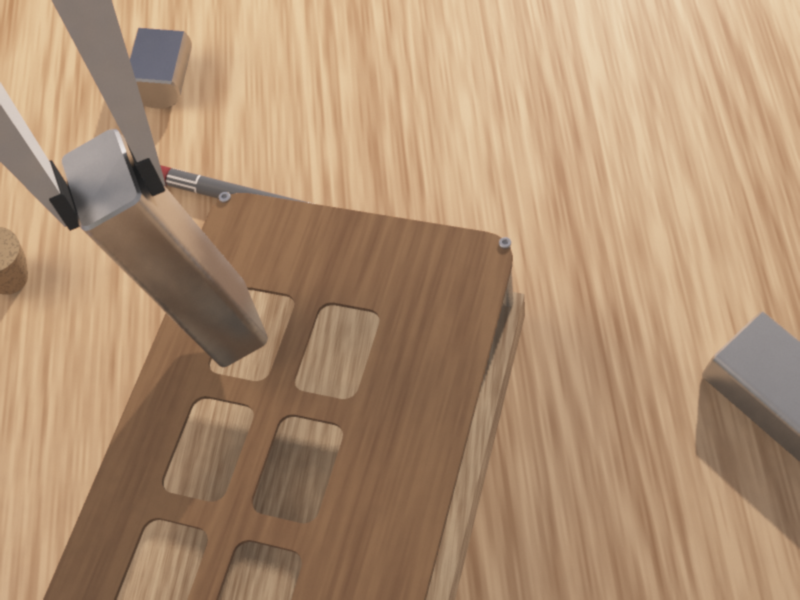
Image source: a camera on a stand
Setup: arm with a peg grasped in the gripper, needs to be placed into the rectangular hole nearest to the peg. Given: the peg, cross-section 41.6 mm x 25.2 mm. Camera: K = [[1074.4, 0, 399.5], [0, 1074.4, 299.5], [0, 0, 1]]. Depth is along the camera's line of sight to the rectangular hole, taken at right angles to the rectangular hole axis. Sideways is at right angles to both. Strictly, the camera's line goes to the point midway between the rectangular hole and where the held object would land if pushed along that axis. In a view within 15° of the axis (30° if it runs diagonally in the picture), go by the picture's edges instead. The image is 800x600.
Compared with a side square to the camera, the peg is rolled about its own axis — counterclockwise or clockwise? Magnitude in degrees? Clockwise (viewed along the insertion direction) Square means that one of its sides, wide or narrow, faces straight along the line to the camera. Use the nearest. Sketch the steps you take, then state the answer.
Across its tip, its midline runs from [210, 335] to [254, 310]
Square to the camera, that would run from [213, 340] to [251, 305]
So it's rolled about 16° clockwise
Final answer: Clockwise, 16°

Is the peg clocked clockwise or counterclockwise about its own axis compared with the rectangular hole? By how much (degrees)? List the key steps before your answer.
Across its tip, its midline runs from [210, 335] to [254, 310]
Matched to the rectangular hole, that would run from [210, 320] to [254, 325]
So it's rolled about 39° counterclockwise
Final answer: Counterclockwise, 39°

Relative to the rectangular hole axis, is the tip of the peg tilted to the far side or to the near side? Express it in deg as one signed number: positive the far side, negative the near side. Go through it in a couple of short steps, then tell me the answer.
Tip at [232, 322]
50 mm back along its center line: [179, 265]
If it were straight, that would be at [202, 263]
The difference has a component of 9.2 px to the far side
At about 1.96 px/mm, that's 9.2 / 1.96 = 4.7 mm
Its tail end leans asin(4.7 / 50) = 5° that way, so its tip points to the near side
Final answer: -5

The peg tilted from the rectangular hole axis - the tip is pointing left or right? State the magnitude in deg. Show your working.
Tip at [232, 322]
50 mm back along its center line: [179, 265]
If it were straight, that would be at [202, 263]
The difference has a component of 21.0 px left
At about 2.47 px/mm, that's 21.0 / 2.47 = 8.5 mm
Its tail end leans asin(8.5 / 50) = 10° that way, so its tip points right
Final answer: Right, 10°

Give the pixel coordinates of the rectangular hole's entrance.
[251, 332]

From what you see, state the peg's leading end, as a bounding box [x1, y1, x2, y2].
[198, 279, 268, 368]

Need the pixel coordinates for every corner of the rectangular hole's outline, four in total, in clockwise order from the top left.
[238, 285], [297, 295], [265, 383], [204, 370]

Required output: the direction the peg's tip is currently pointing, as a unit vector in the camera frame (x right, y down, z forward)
[0.31, 0.49, 0.82]

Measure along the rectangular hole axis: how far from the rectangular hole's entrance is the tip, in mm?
14.3 mm

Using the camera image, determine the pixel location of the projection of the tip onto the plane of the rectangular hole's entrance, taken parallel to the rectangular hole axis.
[240, 338]
